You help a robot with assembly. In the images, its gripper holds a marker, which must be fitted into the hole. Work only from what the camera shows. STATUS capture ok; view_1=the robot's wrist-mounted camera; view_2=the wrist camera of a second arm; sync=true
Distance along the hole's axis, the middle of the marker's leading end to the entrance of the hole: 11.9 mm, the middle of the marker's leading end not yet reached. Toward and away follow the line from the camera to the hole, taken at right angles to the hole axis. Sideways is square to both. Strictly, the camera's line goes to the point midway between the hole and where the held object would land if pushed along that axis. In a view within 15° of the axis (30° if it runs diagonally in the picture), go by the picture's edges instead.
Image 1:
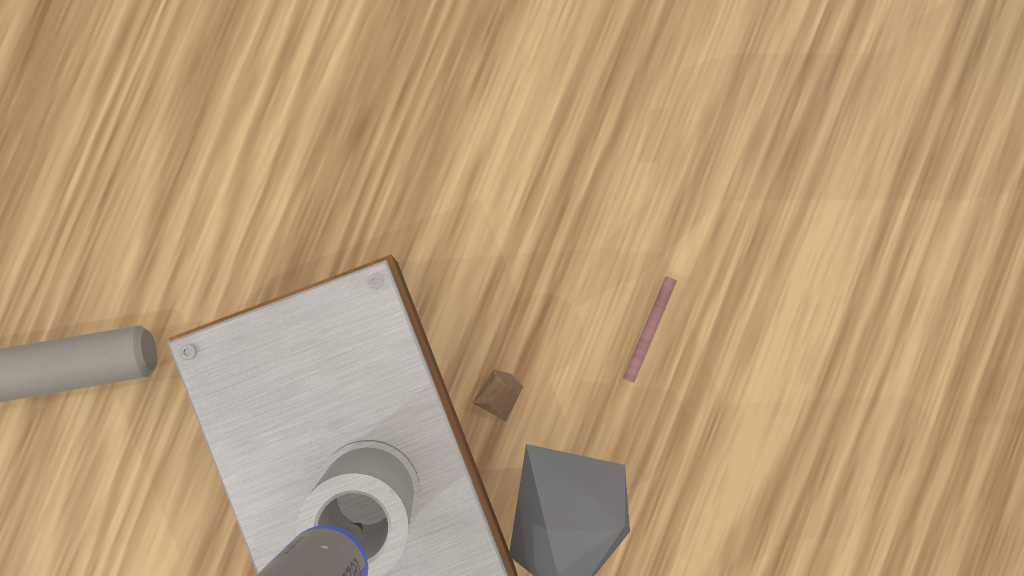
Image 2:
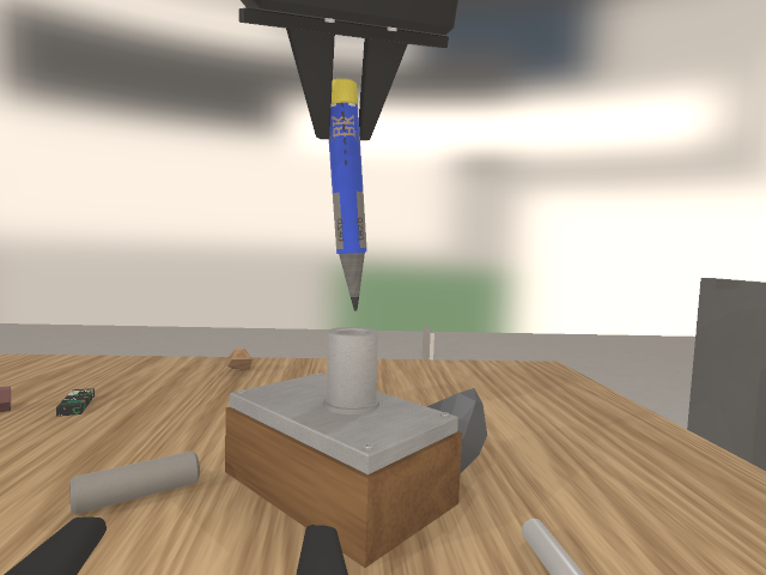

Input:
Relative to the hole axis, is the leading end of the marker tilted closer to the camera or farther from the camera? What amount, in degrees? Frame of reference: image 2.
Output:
Farther, 1.9°
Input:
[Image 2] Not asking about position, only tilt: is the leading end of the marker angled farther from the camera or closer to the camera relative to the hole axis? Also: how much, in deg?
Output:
Farther, 1.9°
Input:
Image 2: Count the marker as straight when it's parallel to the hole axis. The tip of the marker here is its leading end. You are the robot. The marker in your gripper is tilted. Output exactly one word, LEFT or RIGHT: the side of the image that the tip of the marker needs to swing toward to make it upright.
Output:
LEFT
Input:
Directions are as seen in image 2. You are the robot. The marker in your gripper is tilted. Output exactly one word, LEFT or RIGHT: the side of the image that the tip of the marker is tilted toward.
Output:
RIGHT
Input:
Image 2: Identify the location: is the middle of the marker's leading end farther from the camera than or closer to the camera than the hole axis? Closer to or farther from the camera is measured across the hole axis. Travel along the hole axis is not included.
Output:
Farther
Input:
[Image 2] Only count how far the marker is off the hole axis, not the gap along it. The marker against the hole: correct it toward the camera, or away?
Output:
toward the camera
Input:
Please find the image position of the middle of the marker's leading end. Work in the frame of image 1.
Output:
(358, 525)
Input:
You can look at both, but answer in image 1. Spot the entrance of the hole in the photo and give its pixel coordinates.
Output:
(352, 529)
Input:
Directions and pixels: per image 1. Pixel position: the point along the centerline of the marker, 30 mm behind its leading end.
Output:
(331, 560)
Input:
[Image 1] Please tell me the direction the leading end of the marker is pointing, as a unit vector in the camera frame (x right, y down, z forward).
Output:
[0.01, 0.03, 1.00]
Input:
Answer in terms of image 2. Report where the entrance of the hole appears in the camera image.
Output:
(353, 331)
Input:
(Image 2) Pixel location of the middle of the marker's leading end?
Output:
(355, 310)
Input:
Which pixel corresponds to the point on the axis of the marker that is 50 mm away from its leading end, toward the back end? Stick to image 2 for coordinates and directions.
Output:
(350, 228)
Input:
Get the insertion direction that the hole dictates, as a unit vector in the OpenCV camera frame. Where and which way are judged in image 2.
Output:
[-0.03, 1.00, 0.08]
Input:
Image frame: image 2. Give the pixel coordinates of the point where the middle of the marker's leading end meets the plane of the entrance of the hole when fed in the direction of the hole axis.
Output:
(355, 330)
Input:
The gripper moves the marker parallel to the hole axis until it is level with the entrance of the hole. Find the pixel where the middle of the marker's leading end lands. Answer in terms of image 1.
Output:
(363, 514)
